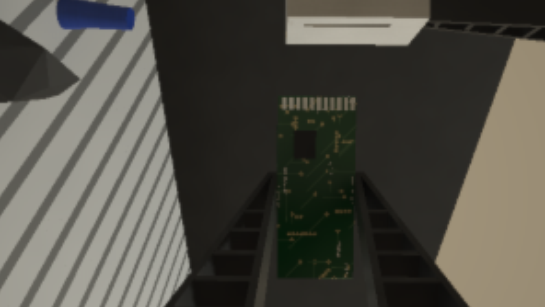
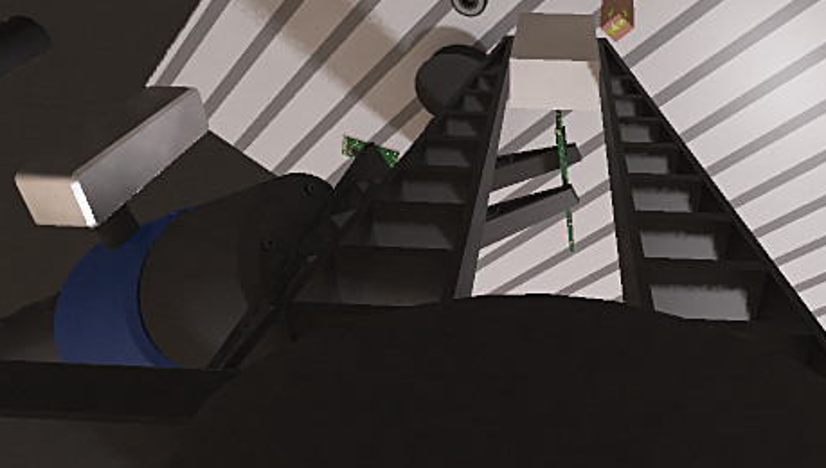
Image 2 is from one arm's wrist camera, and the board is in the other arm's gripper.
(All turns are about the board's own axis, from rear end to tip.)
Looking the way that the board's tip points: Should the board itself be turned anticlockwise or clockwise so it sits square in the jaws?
anticlockwise
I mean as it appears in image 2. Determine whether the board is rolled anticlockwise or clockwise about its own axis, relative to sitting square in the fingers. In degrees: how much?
anticlockwise, 5.6 degrees
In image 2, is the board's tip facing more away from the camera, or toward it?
toward
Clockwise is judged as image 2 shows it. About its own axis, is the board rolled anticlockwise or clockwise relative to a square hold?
anticlockwise
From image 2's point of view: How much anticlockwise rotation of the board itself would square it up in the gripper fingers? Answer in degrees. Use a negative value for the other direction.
-5.6
